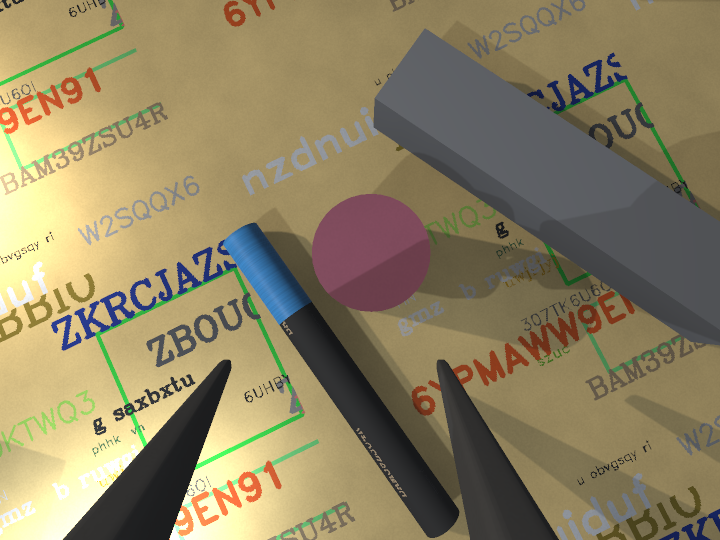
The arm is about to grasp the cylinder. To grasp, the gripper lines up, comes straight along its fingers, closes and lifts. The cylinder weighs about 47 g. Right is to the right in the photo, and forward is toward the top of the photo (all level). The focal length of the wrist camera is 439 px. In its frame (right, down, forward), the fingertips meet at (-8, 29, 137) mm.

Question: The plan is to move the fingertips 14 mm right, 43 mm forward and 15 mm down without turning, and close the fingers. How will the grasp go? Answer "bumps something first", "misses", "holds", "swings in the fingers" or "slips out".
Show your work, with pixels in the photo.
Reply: Open fingertips: (287, 234) and (468, 233)
Their height above the table: 34 mm
Way in: clear.
The fingers overlap it by 13 mm from their tips.
Width at the pads: 38 mm
Once gripped, the pads press on it head-on.
Weight: about 47 g
Center of mass: (370, 258)
The pads can hold that.
Answer: holds

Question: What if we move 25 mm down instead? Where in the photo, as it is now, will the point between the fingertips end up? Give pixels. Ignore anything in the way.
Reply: (338, 354)

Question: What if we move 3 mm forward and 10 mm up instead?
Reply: (331, 357)

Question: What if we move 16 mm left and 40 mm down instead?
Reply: (300, 350)

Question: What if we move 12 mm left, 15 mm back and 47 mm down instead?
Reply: (313, 384)
